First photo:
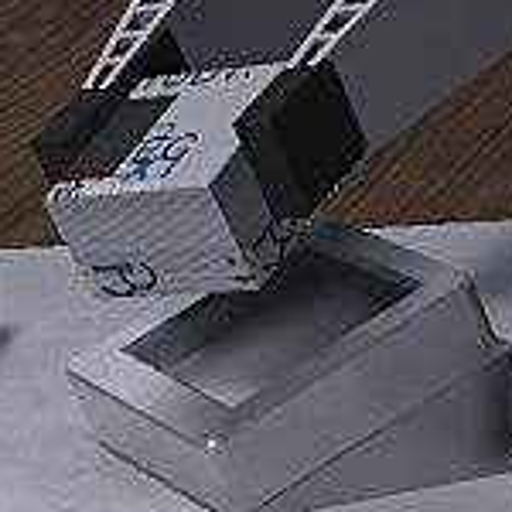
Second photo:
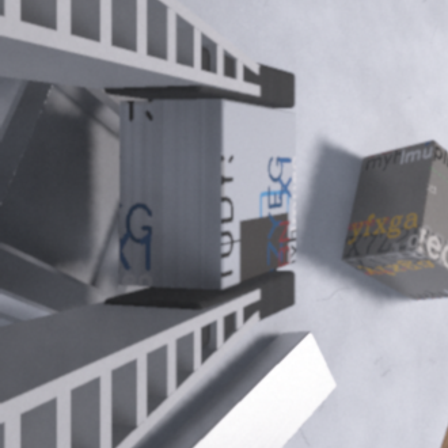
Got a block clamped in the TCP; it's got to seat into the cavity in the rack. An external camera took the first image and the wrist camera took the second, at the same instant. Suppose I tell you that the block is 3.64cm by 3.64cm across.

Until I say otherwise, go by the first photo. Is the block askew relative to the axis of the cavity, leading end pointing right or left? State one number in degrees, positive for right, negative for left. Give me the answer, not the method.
+3
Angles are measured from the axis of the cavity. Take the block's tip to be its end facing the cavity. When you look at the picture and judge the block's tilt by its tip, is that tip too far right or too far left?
The tip is too far right.
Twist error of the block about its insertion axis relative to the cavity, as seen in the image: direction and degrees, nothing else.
counterclockwise 28°
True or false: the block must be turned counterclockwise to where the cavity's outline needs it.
False
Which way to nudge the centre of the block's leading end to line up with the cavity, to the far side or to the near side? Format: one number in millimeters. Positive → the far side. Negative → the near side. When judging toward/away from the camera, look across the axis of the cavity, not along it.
+0.6
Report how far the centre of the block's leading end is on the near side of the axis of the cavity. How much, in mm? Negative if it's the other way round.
+0.6
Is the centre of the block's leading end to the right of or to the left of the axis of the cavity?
left
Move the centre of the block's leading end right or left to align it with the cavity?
right
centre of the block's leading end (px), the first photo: [225, 232]
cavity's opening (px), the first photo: [268, 317]
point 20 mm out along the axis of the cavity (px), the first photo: [228, 224]
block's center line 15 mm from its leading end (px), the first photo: [191, 163]
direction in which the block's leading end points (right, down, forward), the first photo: [0.47, 0.76, 0.44]
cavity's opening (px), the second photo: [94, 187]
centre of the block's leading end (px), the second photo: [170, 189]
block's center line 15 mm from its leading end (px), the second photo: [232, 190]
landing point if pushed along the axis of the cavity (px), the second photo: [97, 188]
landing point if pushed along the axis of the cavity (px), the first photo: [264, 321]
